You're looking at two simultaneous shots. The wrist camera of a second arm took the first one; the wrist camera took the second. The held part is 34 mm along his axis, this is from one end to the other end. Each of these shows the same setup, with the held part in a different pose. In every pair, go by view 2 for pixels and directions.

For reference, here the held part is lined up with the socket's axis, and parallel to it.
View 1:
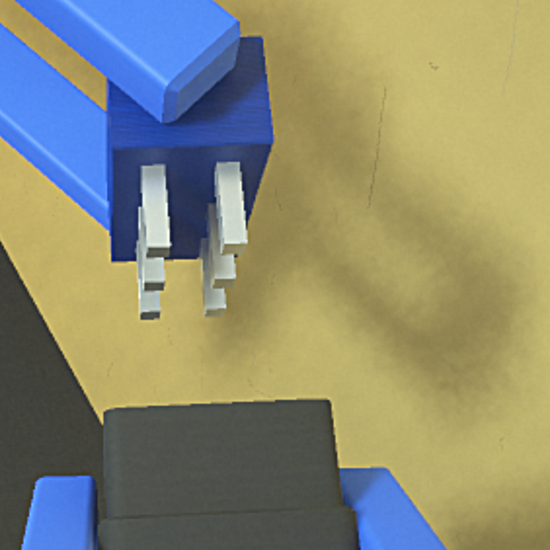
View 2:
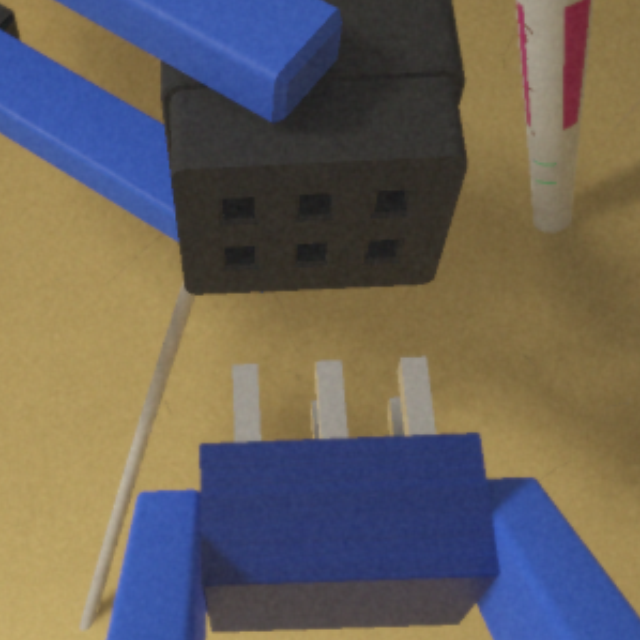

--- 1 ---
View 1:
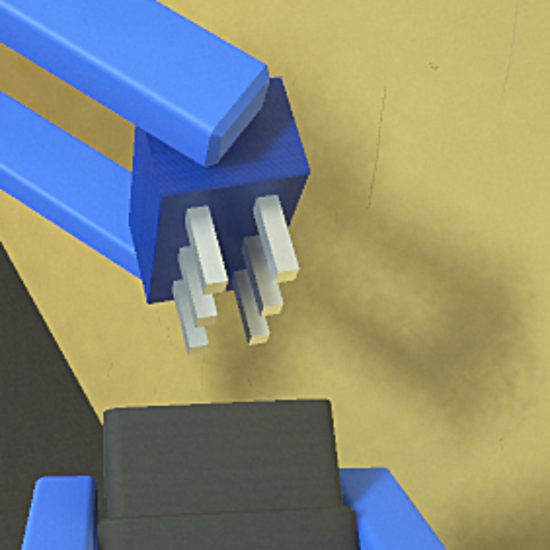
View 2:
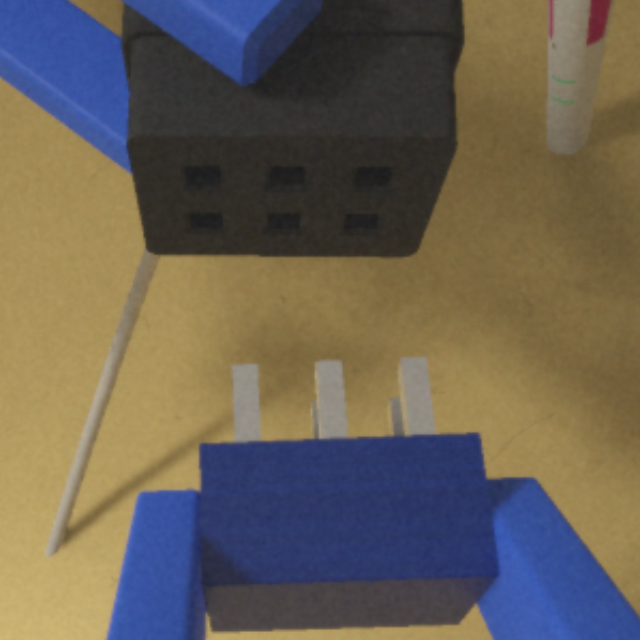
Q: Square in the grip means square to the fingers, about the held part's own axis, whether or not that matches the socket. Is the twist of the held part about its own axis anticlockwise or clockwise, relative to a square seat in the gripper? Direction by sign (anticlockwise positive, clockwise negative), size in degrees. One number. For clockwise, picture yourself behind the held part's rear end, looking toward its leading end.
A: 0
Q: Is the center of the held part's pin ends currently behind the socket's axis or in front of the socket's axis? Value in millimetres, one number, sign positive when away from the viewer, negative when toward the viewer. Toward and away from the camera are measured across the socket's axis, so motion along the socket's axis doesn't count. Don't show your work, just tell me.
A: 9.8
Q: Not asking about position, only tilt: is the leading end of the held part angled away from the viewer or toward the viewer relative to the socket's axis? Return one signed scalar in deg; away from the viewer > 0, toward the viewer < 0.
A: 8
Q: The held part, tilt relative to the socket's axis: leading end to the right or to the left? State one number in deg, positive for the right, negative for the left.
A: -3
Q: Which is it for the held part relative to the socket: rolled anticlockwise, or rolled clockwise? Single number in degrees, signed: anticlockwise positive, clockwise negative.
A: 1
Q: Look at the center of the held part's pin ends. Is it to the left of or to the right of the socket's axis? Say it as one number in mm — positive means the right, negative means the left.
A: 5.9
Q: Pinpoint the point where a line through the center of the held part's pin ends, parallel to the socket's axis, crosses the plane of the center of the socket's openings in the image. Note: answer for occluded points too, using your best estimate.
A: [324, 236]
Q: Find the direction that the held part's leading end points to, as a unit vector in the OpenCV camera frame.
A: [-0.02, -0.93, 0.38]
